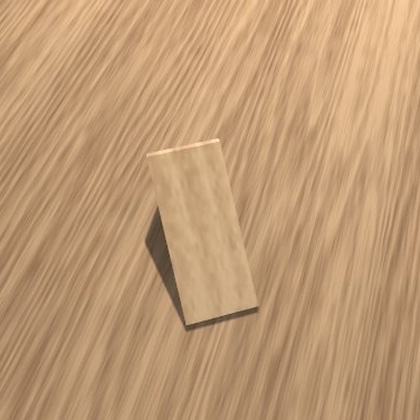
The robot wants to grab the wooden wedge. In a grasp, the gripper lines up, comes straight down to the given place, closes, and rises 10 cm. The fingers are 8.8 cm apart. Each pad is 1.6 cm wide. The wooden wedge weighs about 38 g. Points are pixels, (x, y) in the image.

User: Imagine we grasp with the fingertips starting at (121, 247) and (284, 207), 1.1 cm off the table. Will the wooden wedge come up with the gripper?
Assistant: Yes
